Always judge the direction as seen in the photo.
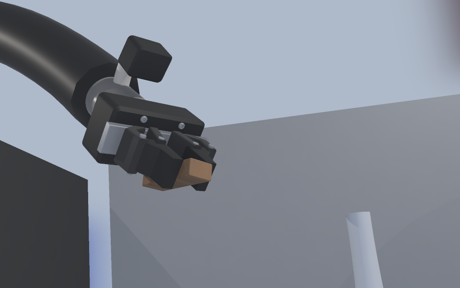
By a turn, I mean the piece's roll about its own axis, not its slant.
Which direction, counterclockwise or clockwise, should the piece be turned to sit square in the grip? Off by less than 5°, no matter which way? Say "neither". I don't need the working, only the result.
Counterclockwise
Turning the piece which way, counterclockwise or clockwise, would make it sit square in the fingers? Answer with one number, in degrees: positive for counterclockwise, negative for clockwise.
+8.3
